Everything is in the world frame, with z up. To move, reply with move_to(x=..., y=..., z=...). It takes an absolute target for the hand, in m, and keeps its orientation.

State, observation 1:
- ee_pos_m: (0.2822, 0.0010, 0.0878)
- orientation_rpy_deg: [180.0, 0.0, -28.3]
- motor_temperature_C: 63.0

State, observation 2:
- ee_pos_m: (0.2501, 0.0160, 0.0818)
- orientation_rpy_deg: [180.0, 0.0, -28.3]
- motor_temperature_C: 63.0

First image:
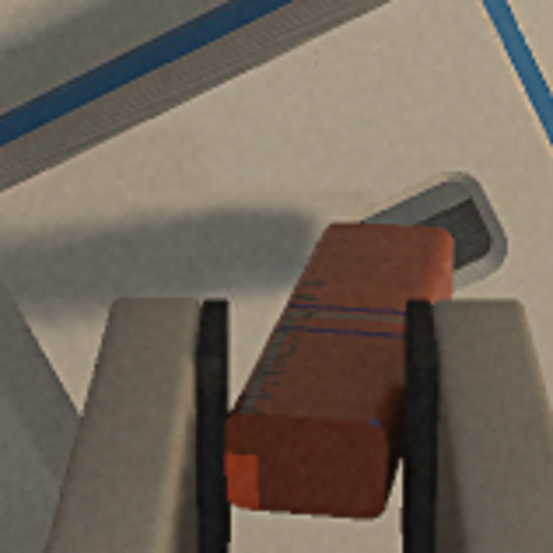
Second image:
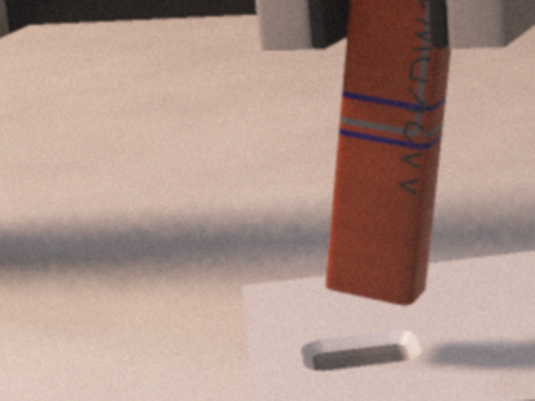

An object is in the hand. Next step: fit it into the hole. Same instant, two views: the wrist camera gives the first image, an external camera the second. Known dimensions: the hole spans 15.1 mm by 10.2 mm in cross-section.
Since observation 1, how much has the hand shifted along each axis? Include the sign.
(-0.0321, 0.0150, -0.0060)
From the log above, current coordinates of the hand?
(0.2501, 0.0160, 0.0818)
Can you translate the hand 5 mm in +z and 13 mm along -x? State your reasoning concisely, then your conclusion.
Now at (0.2501, 0.0160, 0.0818)
Move by (-0.0130, 0.0000, 0.0050)
x: 0.2501 - 0.0130 = 0.2371
y: 0.0160 + 0.0000 = 0.0160
z: 0.0818 + 0.0050 = 0.0868
Final answer: move_to(x=0.2371, y=0.0160, z=0.0868)
